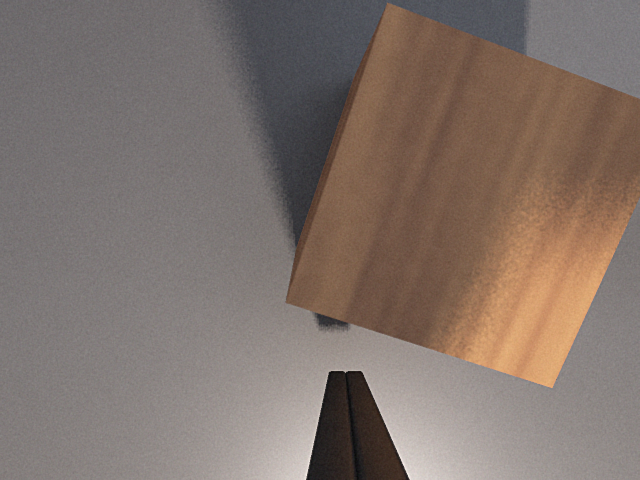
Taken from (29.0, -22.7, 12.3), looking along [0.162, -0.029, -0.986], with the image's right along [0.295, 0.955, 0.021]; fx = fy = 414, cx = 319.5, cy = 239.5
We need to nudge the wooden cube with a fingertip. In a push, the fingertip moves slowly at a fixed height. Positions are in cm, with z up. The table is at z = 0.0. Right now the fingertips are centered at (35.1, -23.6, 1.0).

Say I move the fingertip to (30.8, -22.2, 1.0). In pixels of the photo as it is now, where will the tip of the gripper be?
(349, 229)

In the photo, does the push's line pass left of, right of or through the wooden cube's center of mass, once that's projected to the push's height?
Left of it

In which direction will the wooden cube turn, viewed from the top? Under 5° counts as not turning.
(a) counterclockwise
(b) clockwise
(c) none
b

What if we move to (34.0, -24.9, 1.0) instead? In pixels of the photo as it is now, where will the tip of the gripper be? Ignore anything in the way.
(290, 359)
